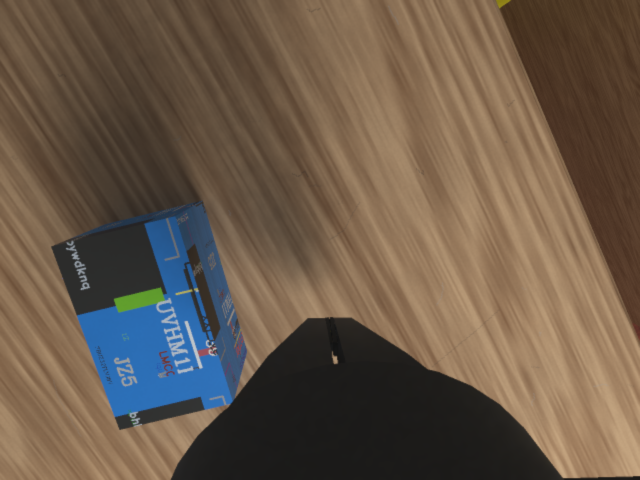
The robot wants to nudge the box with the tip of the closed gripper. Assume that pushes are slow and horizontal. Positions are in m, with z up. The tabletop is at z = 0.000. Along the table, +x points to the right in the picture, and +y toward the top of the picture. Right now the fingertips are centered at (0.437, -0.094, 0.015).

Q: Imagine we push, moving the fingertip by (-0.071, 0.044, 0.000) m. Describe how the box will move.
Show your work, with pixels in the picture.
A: The push goes from (329, 322) to (115, 199).
In the picture, it goes mostly left.
The center of mass is at (164, 307). Projected to the push's height, it's at (167, 303).
The push's line passes above the center of mass.
Pushing left, above the center of mass, turns it counterclockwise.
Answer: It slides, and turns counterclockwise by about 35° (seen from above).
